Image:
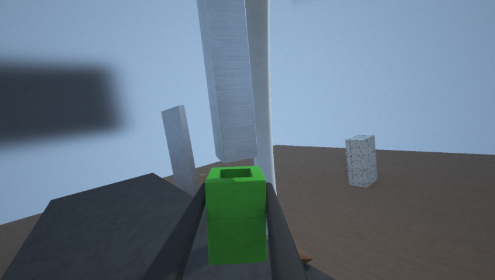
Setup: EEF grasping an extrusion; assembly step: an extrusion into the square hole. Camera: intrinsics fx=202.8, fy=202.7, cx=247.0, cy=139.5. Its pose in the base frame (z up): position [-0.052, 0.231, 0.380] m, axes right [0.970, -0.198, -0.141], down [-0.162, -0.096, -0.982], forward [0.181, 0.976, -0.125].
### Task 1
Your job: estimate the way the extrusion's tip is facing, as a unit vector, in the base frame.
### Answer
[-0.04, 0.06, -1.00]

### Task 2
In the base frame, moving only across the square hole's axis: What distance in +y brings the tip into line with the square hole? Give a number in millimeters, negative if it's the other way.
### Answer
10.3

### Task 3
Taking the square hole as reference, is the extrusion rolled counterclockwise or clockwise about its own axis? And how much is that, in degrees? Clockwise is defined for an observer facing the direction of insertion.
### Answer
counterclockwise, 16.9°

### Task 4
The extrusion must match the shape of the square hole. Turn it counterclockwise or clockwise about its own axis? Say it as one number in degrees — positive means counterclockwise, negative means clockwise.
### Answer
-16.9

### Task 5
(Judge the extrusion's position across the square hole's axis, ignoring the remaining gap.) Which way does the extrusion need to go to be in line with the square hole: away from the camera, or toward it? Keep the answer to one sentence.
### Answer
It needs to go away from the camera.

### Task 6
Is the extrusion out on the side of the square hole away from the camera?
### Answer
No

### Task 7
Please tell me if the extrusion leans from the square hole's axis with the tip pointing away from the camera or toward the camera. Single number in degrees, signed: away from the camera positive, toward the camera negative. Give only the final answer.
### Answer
3.3

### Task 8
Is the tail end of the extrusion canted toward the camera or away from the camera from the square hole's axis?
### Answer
toward

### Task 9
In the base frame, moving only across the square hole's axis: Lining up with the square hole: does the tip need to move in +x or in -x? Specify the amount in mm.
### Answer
+x, 0.7 mm

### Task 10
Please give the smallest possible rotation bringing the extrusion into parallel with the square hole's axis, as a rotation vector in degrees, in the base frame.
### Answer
[-3, 5, 0]

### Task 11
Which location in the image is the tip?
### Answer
(236, 156)

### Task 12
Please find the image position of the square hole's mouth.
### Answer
(235, 172)

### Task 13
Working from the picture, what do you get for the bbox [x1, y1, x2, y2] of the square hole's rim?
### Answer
[217, 168, 252, 178]

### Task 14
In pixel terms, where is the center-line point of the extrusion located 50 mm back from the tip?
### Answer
(226, 65)

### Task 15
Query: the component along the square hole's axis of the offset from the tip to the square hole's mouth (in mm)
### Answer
12.8 mm

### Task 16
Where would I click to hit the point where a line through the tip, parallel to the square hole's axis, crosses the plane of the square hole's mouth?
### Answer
(236, 177)

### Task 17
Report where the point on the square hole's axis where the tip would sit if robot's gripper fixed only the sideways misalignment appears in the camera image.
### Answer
(234, 153)

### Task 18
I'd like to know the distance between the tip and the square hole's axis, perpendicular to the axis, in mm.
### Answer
10.3 mm
